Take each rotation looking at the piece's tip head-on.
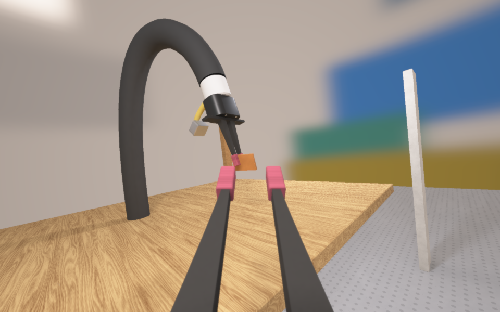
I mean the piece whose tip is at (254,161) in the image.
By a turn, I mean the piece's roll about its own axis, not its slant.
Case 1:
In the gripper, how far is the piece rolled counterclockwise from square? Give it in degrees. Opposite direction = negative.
14.3

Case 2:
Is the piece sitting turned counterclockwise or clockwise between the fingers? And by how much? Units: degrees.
counterclockwise, 14.3°
